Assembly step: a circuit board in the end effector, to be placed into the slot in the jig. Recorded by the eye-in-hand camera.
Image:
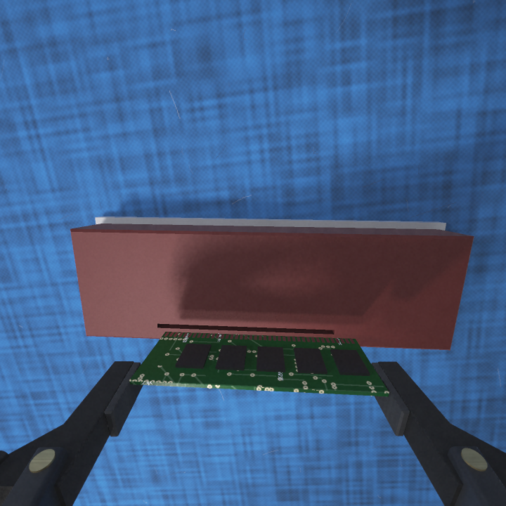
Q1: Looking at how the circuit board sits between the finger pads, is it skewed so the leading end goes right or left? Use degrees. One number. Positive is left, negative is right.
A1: -3

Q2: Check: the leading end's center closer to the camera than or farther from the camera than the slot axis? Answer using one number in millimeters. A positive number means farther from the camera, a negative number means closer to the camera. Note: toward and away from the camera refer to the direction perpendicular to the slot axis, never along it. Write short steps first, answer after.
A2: Leading end at (258, 336), slot at (244, 328)
Gap along the axis ≈ 7.7 mm
Pushed straight in, it lands at (259, 327)
Its miss has a component of 3.2 px closer to the camera
Scale that way ≈ 1.97 px/mm
Offset = 3.2 / 1.97 = 1.6 mm
So: -1.6

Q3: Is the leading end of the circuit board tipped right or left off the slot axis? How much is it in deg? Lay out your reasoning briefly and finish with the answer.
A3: Leading end at (258, 336)
30 mm back along its center line: (256, 388)
If it were straight, that would be at (256, 388)
The difference has a component of 0.0 px right
At about 3.19 px/mm, that's 0.0 / 3.19 = 0.0 mm
Its rear end leans asin(0.0 / 30) = 0° that way
So: 0°

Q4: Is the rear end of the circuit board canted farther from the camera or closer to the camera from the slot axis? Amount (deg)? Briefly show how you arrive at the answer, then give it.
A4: If it were straight, the circuit board would be seen about 31° from end-on
It's seen about 31° from end-on
Its rear end leans 31 - 31 = 0°
So: 0°
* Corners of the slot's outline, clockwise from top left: (160, 323), (331, 329), (331, 334), (160, 328)
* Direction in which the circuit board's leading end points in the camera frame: [0.05, -0.22, 0.97]
